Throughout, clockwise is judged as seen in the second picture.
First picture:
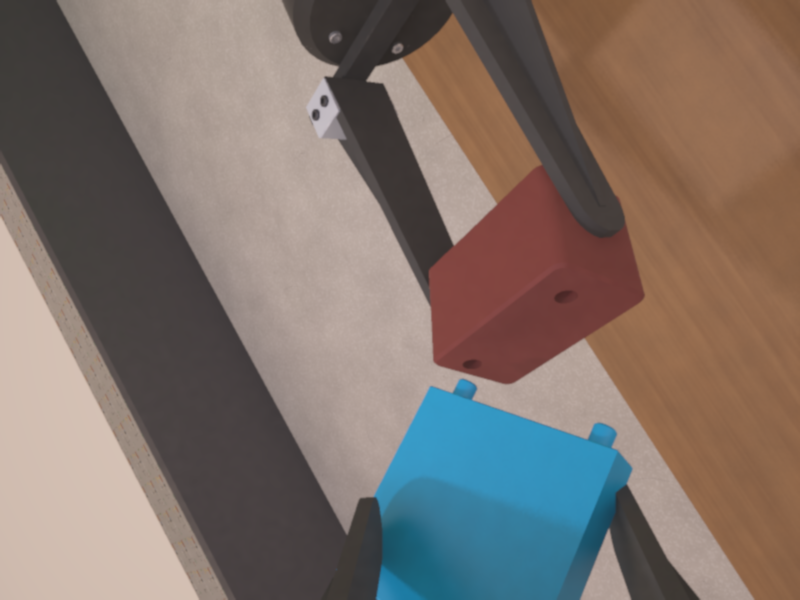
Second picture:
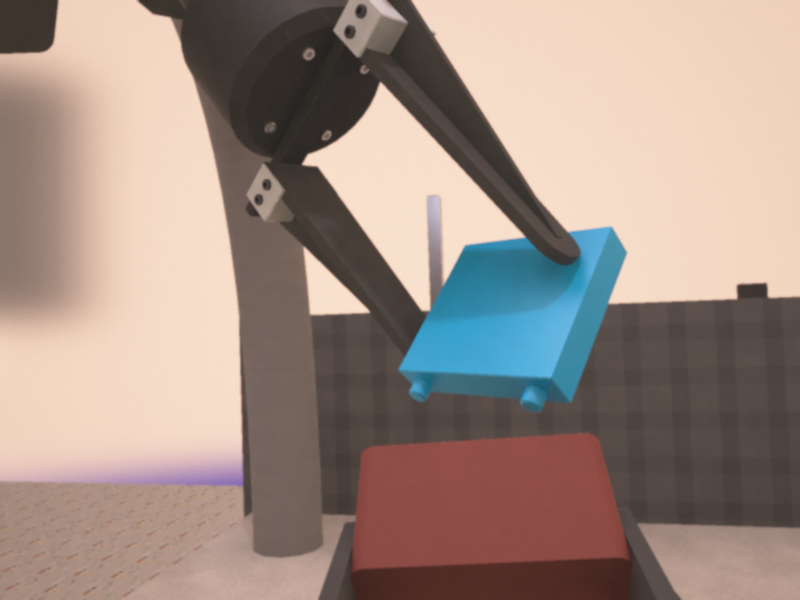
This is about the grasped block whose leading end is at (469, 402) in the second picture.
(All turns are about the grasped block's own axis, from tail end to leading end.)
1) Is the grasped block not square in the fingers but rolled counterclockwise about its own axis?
no
